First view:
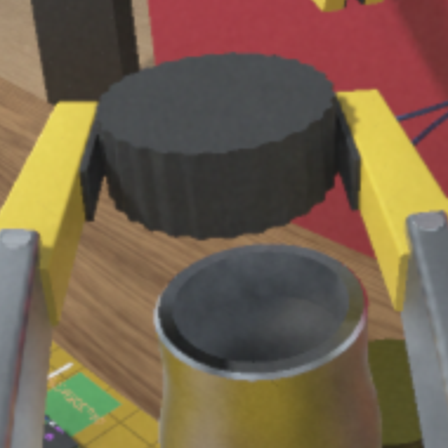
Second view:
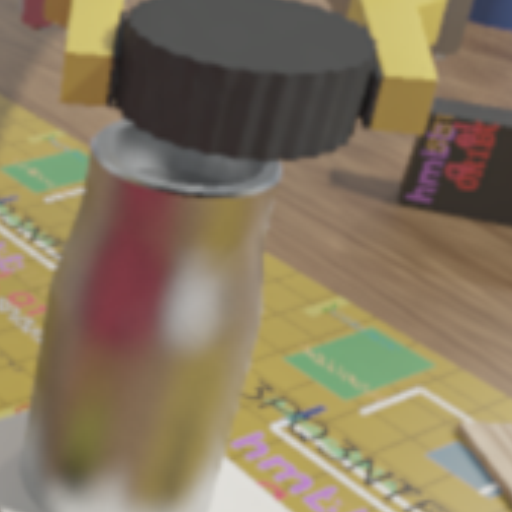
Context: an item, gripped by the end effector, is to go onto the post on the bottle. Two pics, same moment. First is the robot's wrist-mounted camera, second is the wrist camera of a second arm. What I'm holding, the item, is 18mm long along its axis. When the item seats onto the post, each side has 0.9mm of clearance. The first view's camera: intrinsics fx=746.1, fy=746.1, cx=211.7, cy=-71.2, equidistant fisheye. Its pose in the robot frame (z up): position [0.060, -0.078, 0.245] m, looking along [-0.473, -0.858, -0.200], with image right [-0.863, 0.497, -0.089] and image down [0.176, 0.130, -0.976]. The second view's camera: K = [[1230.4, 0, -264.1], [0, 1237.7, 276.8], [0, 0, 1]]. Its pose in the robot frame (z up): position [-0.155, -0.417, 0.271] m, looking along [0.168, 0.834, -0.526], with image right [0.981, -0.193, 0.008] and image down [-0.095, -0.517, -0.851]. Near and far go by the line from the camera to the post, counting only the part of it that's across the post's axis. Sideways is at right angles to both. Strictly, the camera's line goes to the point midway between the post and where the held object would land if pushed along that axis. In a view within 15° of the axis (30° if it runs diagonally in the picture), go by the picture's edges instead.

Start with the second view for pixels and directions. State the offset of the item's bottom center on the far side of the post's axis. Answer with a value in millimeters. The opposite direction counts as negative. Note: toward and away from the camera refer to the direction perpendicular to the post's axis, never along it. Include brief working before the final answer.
The second view: bottom at (229, 111), post at (185, 152)
The first view: bottom at (222, 174), post at (260, 302)
Let g be the gap along the axis, d the offset away from the second view's camera, and s the offset to the right in the second view
s ≈ 7.2 mm
In the second view it looks 10.0 mm out along the axis: 0.91 g + 0.41 d - 0.01 s = 10.0
In the first view it looks 28.0 mm out along the axis: 0.76 g - 0.65 d + 0.04 s = 28.0
Solving: g = 19.8 mm, d = -19.4 mm
So: -19.4

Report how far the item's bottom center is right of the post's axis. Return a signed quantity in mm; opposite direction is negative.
+7.2

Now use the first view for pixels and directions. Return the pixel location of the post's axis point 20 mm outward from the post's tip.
(254, 223)

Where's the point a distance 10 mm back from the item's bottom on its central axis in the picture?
(218, 132)

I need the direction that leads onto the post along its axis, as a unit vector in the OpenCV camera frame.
[0.09, 0.98, 0.20]

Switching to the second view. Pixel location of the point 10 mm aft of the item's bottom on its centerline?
(240, 66)

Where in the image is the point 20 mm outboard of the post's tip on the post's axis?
(203, 72)

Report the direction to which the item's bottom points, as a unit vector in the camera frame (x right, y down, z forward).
[-0.01, 0.85, 0.53]

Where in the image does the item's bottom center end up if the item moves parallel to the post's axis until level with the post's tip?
(210, 193)

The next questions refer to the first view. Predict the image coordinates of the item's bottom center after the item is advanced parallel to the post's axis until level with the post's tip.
(229, 248)

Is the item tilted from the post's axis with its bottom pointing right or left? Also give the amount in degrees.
0°
